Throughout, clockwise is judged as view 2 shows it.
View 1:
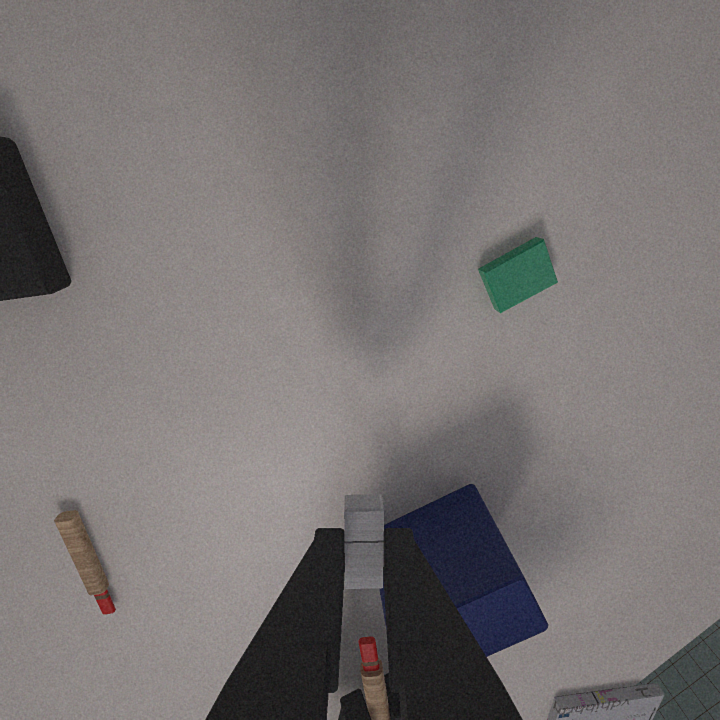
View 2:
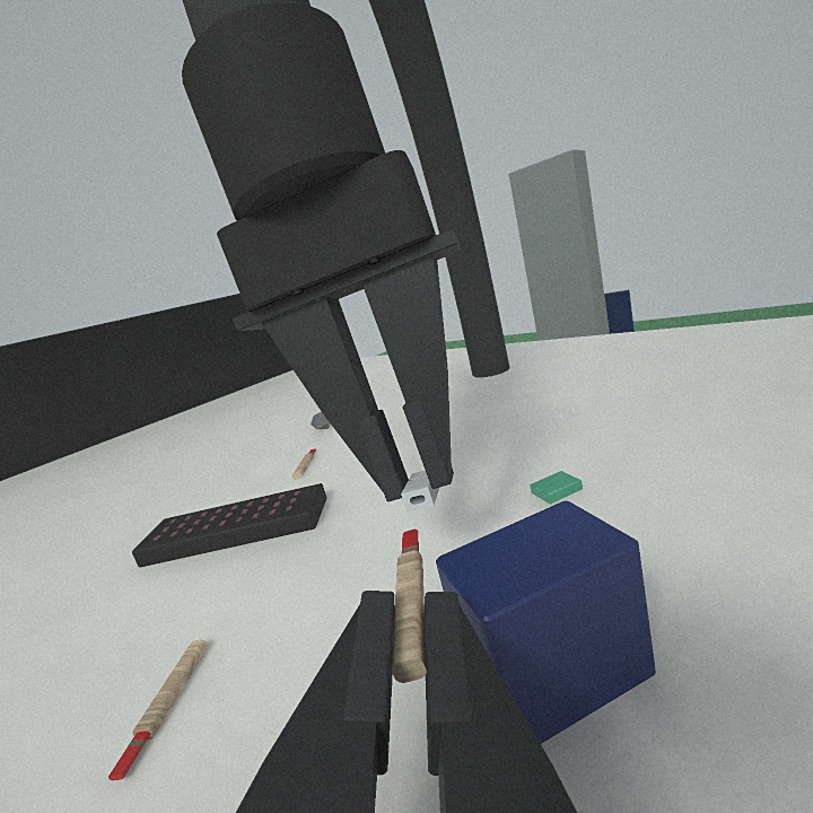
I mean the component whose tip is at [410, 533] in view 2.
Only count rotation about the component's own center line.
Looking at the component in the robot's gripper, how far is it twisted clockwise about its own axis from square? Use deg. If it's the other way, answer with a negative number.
-20
